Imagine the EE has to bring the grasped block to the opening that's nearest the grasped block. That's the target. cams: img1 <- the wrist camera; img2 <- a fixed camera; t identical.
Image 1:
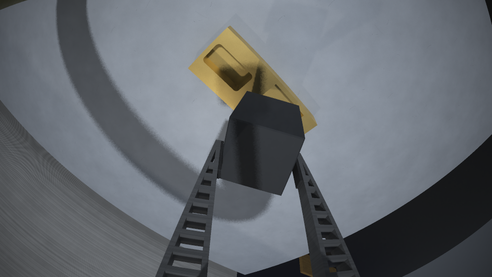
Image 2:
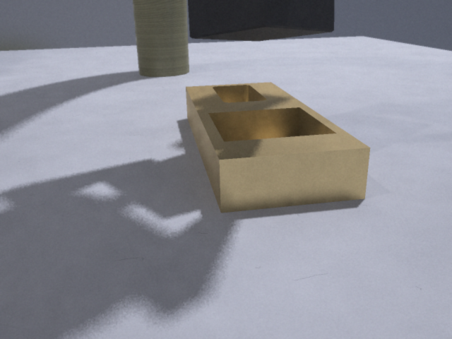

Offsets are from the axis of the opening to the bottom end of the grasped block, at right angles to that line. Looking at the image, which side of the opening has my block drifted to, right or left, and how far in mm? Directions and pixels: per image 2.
Left, 3 mm
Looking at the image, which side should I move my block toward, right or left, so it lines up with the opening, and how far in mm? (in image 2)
Right, 3 mm
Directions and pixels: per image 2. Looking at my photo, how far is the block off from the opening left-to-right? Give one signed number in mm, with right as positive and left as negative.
-3 mm
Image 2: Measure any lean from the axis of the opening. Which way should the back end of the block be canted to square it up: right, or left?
It should be canted right.
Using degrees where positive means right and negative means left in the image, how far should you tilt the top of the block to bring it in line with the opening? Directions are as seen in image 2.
2°
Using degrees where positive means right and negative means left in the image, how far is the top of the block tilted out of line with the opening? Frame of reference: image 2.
-2°
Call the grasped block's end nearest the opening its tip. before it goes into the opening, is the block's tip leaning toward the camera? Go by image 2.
yes
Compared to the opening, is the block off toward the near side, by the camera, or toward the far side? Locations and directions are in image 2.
Toward the far side, 17 mm.
